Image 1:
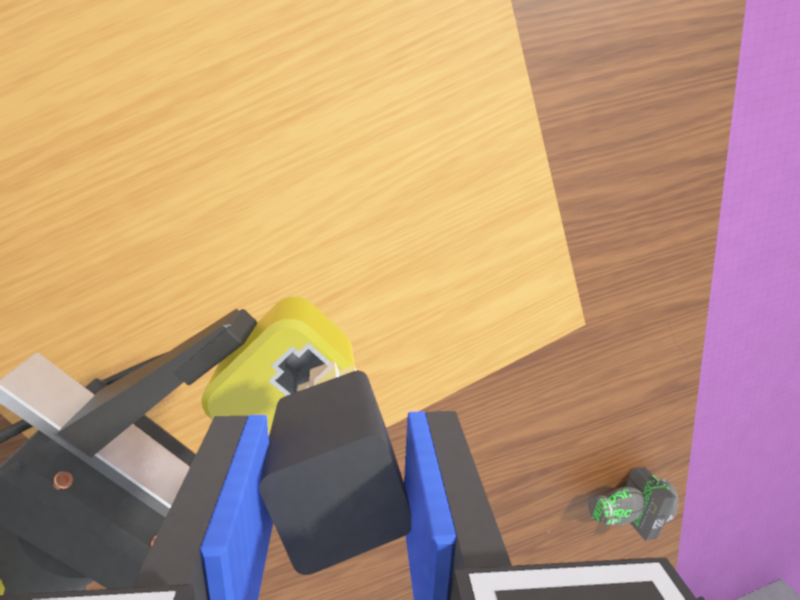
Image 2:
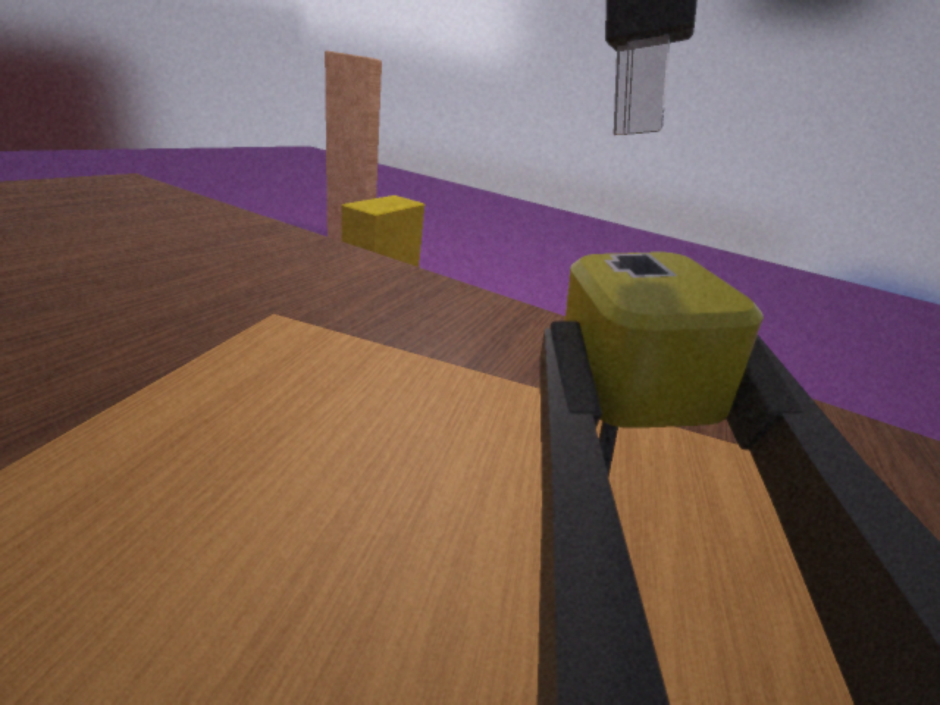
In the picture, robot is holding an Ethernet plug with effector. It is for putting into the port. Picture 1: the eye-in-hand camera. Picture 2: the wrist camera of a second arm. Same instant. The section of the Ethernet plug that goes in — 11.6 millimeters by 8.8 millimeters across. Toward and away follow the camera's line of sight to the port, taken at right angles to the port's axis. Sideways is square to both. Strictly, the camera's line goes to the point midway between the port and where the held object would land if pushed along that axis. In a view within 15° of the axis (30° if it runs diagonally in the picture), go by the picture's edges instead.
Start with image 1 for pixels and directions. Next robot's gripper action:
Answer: Tilt the Ethernet plug's rear end 7° away from the camera, pivoting on its tip. Turn it 26° counterclockwise, as seen from its rear end. Move the Ethernet plug 7 mm left and 8 mm away from the camera. Then push it straight in.
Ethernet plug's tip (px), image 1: (332, 389)
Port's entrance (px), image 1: (301, 373)
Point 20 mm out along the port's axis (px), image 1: (297, 413)
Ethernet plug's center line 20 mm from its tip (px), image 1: (334, 433)
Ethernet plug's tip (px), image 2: (643, 132)
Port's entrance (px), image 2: (641, 264)
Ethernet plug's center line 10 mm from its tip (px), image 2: (647, 73)
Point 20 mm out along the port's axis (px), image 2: (661, 159)
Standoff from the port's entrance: 24 mm
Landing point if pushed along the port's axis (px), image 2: (623, 249)
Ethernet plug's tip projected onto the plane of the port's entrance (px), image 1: (330, 345)
